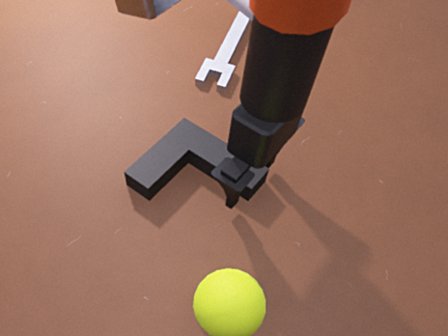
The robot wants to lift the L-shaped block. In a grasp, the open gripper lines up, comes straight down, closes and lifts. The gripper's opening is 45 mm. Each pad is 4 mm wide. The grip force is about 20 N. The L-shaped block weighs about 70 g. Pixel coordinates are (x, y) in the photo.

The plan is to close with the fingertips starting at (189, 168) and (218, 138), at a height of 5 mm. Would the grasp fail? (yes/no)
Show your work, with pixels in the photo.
Way in: clear.
The fingers overlap it by 14 mm from their tips.
Width at the pads: 27 mm
Once gripped, the pads press on it head-on.
Weight: about 70 g
Center of mass: (194, 161), 14 mm horizontally from the middle of where it's gripped
The pads can hold that.
Answer: no
